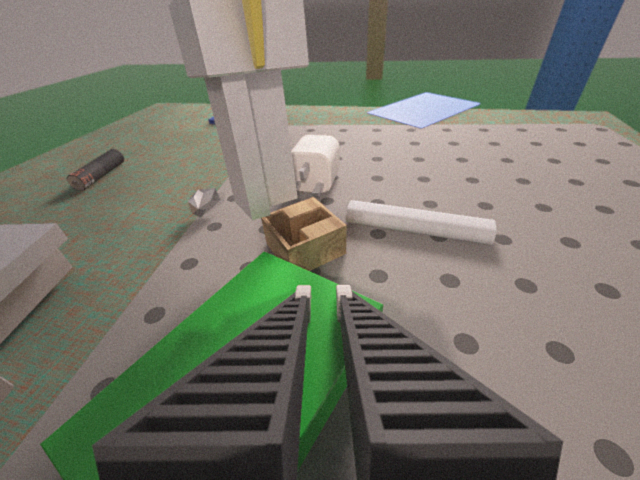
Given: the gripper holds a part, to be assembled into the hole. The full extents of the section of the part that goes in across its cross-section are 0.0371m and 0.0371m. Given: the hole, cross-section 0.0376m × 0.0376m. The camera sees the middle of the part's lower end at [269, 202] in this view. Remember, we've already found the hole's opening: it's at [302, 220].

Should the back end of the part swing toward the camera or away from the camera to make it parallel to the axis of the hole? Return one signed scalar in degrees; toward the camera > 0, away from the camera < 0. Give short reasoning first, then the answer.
Bottom at [269, 202]
50 mm back along its center line: [254, 125]
If it were straight, that would be at [255, 128]
The difference has a component of 4.2 px away from the camera
At about 0.57 px/mm, that's 4.2 / 0.57 = 7.4 mm
Its back end leans asin(7.4 / 50) = 9° that way, so its bottom points toward the camera
=> 9
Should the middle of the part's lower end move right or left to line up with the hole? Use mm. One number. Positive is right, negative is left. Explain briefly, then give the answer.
Bottom at [269, 202], hole at [302, 220]
Gap along the axis ≈ 11.0 mm
Pushed straight in, it lands at [271, 216]
Its miss has a component of 29.5 px left
Scale that way ≈ 1.45 px/mm
Offset = 29.5 / 1.45 = 20.3 mm
=> 20.3
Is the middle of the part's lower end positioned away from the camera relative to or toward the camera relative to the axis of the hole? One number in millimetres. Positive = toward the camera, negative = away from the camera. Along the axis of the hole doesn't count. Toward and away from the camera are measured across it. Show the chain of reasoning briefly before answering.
Bottom at [269, 202], hole at [302, 220]
Gap along the axis ≈ 11.0 mm
Pushed straight in, it lands at [271, 216]
Its miss has a component of 8.7 px away from the camera
Scale that way ≈ 0.82 px/mm
Offset = 8.7 / 0.82 = 10.6 mm
=> -10.6
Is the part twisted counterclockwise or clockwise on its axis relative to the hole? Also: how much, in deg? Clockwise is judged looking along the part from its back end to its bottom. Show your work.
Across its bottom, its midline runs from [243, 210] to [293, 195]
Matched to the hole, that would run from [243, 210] to [293, 195]
So it's rolled about 0°
=> 0°
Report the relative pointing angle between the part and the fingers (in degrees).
9°
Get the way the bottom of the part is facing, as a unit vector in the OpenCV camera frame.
[0.08, 0.85, 0.51]
